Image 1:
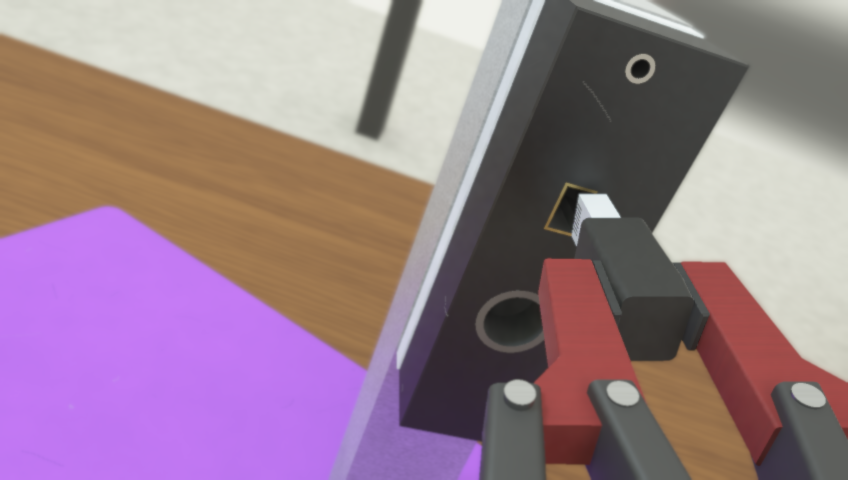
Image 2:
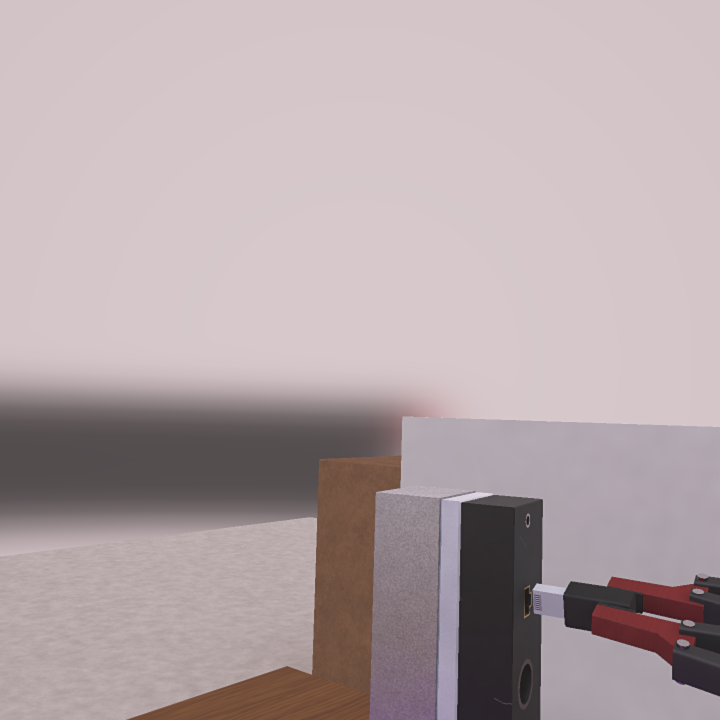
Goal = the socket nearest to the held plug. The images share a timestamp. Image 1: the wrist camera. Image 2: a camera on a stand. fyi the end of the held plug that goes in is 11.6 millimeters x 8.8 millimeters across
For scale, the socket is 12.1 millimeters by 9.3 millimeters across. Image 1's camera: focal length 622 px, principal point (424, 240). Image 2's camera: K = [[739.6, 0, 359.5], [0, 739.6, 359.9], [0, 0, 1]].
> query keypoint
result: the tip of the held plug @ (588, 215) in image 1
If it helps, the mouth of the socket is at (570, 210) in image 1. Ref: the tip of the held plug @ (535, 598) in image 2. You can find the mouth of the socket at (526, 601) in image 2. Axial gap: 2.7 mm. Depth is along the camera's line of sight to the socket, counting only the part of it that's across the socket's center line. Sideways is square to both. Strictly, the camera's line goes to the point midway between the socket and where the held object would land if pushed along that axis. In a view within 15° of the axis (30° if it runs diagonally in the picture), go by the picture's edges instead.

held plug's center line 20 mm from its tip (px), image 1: (612, 260)
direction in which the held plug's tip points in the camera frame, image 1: [-0.04, -0.53, 0.85]
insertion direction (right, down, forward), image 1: [-0.04, -0.52, 0.85]
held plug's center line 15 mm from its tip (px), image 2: (567, 603)
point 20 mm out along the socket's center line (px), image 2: (570, 608)
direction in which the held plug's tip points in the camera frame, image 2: [-0.86, 0.00, 0.50]
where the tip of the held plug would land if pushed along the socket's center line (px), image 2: (529, 597)
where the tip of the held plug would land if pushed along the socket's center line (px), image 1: (585, 209)
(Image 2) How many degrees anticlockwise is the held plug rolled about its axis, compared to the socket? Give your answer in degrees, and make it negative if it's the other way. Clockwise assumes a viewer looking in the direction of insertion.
16
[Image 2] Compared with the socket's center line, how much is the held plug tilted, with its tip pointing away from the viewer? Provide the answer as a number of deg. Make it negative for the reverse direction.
-1
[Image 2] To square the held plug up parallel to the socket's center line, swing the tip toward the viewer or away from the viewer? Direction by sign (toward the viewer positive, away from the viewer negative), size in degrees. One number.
-1
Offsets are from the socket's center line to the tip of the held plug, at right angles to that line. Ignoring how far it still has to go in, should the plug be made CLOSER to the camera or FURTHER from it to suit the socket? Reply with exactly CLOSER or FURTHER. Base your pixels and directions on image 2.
CLOSER
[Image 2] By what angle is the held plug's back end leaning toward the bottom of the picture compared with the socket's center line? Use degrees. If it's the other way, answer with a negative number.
0
